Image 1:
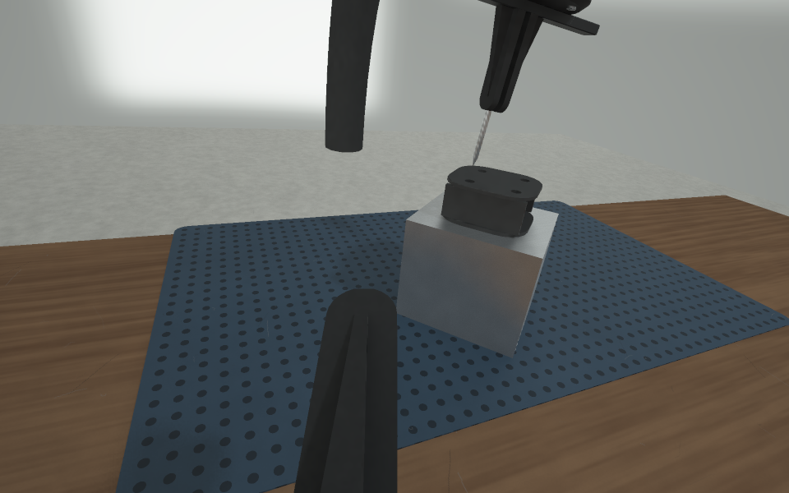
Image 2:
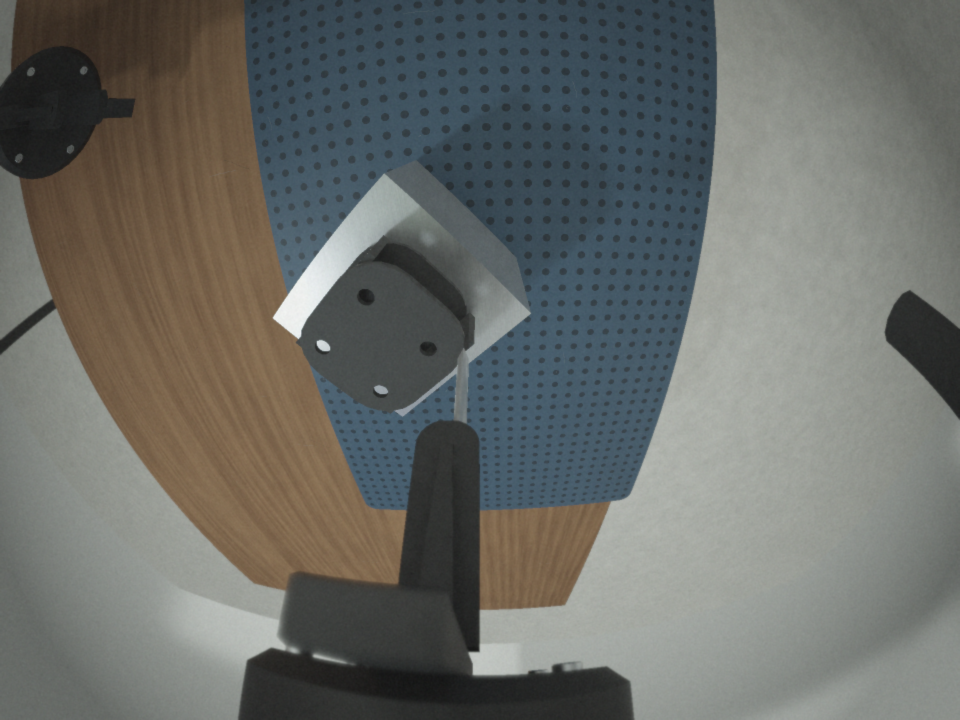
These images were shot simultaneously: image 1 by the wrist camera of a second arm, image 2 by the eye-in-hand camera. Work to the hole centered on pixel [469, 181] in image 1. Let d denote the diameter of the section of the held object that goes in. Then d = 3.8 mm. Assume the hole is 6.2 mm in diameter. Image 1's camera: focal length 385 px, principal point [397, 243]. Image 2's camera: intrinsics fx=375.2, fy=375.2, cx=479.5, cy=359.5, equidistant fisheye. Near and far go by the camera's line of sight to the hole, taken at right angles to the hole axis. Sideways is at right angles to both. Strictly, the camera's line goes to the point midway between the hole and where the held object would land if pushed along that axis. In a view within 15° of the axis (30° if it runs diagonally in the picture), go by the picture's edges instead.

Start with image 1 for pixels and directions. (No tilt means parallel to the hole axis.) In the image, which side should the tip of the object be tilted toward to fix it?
Right
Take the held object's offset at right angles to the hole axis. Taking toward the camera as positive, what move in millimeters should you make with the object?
38 mm
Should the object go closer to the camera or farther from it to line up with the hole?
Closer
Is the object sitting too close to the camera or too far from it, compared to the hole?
Too far
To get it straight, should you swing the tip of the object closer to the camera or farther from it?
farther
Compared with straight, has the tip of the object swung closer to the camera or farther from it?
closer
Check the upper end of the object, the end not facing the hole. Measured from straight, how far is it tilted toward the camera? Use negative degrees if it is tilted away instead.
-4°
